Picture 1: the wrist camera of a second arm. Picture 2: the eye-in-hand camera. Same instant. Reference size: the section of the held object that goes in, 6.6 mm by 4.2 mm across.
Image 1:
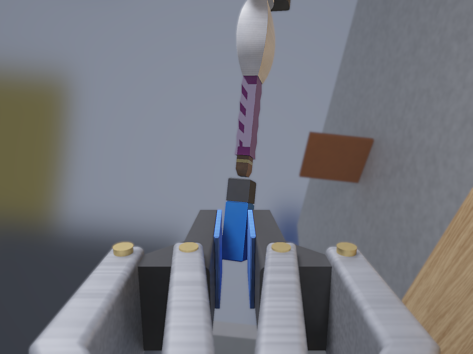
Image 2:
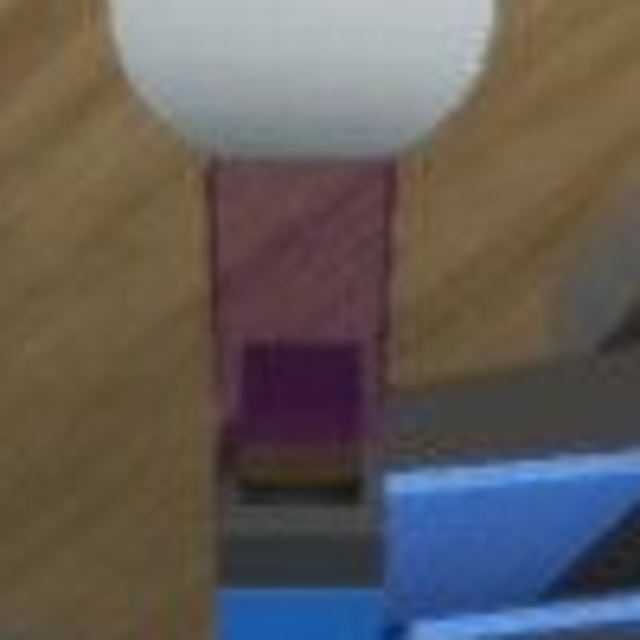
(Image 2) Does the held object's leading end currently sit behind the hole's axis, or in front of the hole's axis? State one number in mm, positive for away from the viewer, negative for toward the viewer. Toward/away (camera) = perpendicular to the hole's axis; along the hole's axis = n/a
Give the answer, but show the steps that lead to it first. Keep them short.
Image 2: leading end at (300, 461), hole at (300, 471)
Image 1: leading end at (243, 176), hole at (242, 179)
Let g be the gap along the axis, d the offset away from image 2's camera, and s the offset to the right in image 2
s ≈ 0.0 mm
In image 2 it looks 0.6 mm out along the axis: 0.48 g + 0.88 d = 0.6
In image 1 it looks 1.1 mm out along the axis: 1.0 g + 0.03 d + 0.09 s = 1.1
Solving: g = 1.1 mm, d = 0.1 mm
Final answer: +0.1
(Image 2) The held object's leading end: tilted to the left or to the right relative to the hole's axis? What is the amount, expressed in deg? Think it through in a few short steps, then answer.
Leading end at (300, 461)
30 mm back along its center line: (300, 159)
If it were straight, that would be at (302, 158)
The difference has a component of 1.7 px to the left
At about 20.9 px/mm, that's 1.7 / 20.9 = 0.1 mm
Its tail end leans asin(0.1 / 30) = 0° that way
Final answer: 0 deg
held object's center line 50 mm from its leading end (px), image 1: (257, 36)
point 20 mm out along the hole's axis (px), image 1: (248, 122)
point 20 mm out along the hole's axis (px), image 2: (301, 283)
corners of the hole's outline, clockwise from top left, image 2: (239, 436), (361, 436), (362, 506), (238, 507)
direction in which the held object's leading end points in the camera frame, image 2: [0.01, 0.50, 0.86]
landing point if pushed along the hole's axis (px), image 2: (300, 470)
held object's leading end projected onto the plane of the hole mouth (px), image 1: (242, 179)
